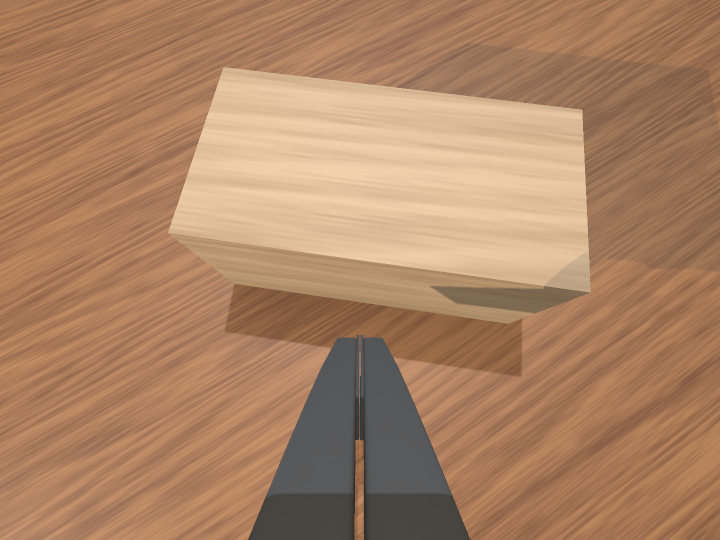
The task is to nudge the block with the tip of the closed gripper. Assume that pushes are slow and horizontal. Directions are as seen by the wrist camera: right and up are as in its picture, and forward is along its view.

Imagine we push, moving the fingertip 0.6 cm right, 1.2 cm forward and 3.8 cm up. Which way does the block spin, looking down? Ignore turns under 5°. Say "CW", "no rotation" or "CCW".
no rotation

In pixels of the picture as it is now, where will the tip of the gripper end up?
[379, 221]
